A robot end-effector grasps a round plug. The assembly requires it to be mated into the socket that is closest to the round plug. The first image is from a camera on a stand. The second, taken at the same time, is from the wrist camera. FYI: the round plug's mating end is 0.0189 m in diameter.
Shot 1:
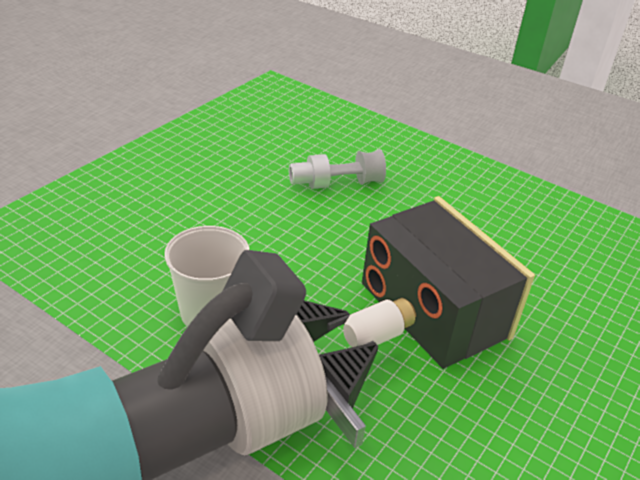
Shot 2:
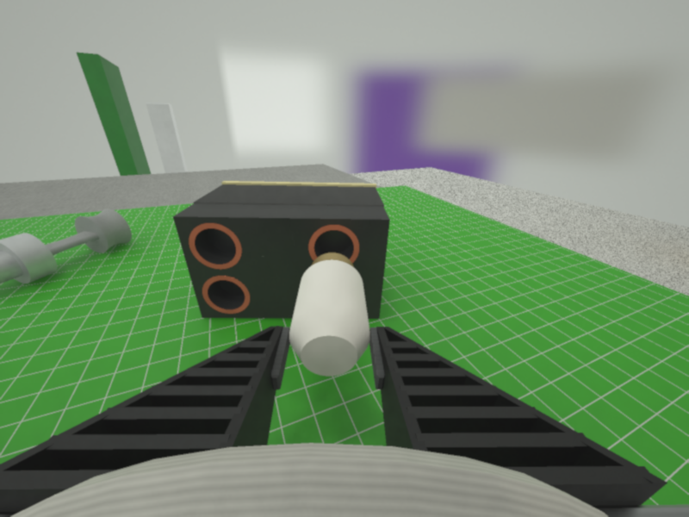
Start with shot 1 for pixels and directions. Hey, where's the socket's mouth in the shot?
(429, 300)

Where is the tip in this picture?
(409, 310)

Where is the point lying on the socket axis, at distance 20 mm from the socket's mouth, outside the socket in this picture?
(406, 310)

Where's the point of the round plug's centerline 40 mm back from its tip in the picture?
(360, 331)

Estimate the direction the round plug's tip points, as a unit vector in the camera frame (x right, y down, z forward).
[0.84, -0.30, 0.45]

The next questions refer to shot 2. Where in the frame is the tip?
(332, 269)

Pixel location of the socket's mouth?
(334, 248)

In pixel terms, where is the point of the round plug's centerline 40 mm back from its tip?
(329, 335)

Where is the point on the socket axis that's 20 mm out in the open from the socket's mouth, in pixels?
(333, 269)

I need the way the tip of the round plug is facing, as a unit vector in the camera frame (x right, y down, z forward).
[-0.02, -0.47, 0.88]

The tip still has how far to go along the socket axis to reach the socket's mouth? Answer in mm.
17 mm

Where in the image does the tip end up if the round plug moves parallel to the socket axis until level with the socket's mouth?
(333, 251)

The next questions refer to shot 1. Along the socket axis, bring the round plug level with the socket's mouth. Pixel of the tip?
(428, 301)

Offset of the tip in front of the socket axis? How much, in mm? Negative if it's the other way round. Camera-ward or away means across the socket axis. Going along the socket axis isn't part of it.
-2

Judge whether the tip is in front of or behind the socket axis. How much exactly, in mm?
behind, 2 mm
